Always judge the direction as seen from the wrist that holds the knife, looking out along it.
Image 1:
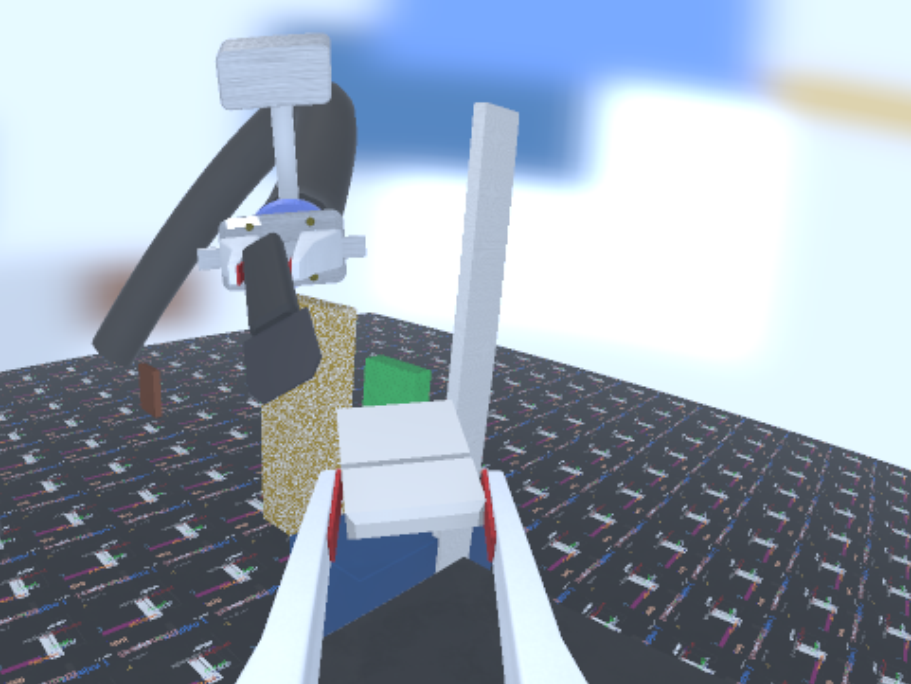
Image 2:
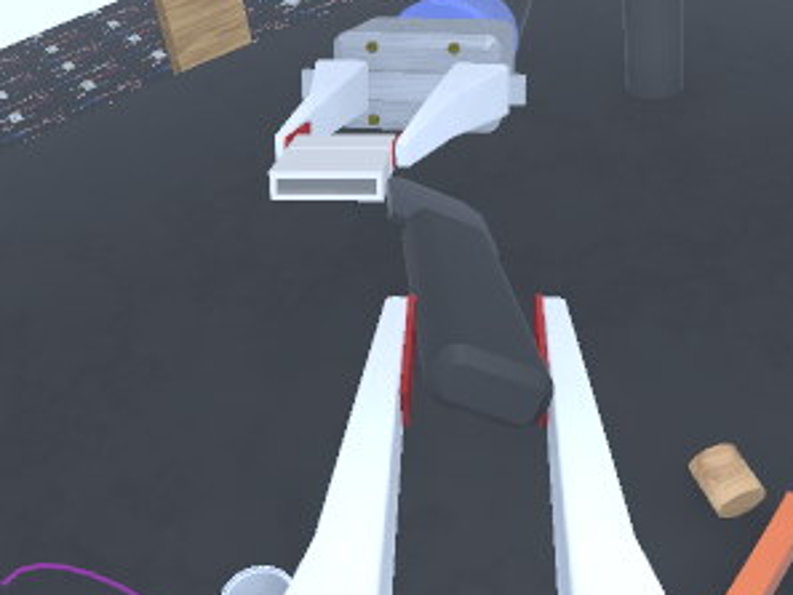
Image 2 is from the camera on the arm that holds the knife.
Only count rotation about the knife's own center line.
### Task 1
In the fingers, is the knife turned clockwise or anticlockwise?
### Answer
clockwise
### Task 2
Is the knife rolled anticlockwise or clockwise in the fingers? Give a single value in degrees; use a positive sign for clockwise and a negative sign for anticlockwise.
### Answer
24.2
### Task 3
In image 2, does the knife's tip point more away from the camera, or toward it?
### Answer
away
